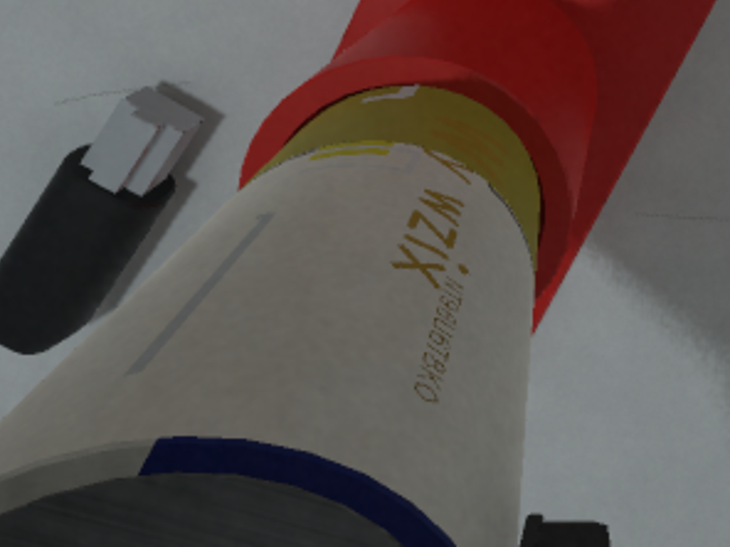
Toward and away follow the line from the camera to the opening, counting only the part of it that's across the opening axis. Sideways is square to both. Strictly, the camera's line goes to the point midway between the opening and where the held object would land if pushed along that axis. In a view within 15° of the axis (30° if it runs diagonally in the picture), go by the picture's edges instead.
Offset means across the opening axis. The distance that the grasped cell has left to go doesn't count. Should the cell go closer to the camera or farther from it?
Farther
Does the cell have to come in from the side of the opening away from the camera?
No
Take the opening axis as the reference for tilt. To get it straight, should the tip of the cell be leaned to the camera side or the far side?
Lean it 8° to the camera side.
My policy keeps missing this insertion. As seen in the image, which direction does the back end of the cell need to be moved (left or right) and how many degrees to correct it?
Left, 3 degrees
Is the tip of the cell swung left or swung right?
It's swung left.
